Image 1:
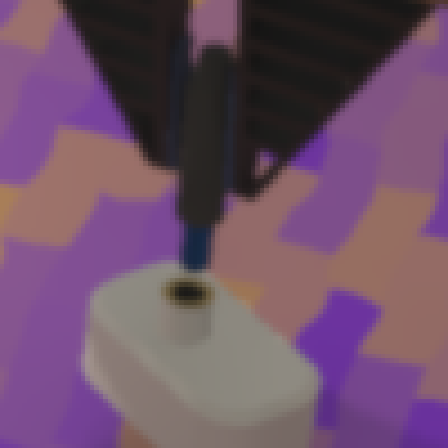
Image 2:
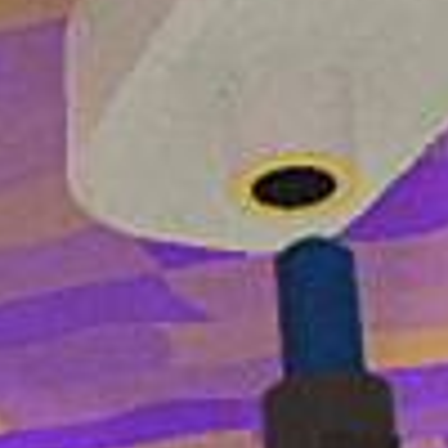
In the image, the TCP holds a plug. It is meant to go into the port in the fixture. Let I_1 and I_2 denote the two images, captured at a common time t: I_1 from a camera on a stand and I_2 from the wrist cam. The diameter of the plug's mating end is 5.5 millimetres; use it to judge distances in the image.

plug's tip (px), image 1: [194, 267]
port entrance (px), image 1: [188, 292]
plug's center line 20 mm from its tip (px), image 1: [204, 168]
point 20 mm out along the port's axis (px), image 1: [201, 197]
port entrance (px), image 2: [293, 187]
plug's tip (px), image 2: [313, 250]
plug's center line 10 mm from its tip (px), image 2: [325, 384]
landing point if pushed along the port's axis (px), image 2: [307, 187]
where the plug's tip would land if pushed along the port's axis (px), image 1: [191, 290]

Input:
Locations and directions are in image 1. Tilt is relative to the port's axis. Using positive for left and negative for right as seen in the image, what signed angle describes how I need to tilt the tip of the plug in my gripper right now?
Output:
2°

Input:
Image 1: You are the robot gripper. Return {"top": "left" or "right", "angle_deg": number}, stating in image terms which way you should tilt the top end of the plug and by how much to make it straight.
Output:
{"top": "right", "angle_deg": 2}

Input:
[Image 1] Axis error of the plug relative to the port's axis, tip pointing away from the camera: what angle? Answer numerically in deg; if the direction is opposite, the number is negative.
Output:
-1

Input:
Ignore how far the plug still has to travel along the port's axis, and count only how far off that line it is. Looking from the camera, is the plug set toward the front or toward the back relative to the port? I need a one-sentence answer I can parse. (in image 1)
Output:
It is set toward the back.

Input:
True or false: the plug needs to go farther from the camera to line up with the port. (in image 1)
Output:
False

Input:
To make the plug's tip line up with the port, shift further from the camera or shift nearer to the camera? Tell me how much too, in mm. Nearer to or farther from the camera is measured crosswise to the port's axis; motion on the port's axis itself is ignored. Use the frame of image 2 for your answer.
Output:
nearer, 0.1 mm
